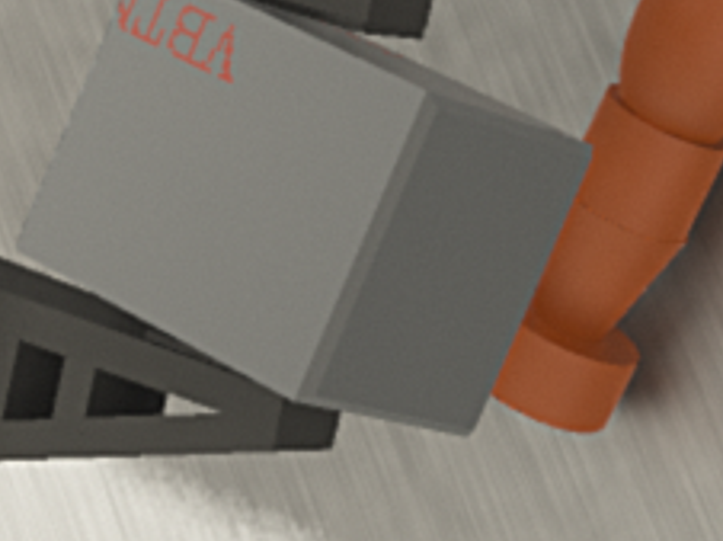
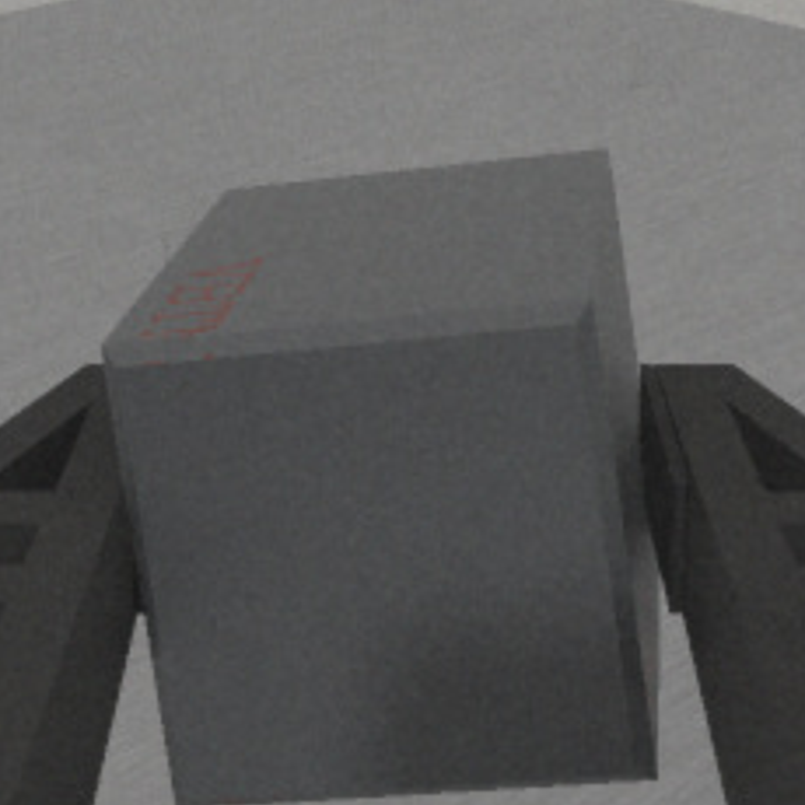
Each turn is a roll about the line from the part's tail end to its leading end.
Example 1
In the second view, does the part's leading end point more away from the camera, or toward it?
Away
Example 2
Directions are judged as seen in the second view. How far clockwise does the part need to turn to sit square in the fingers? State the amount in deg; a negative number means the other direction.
8
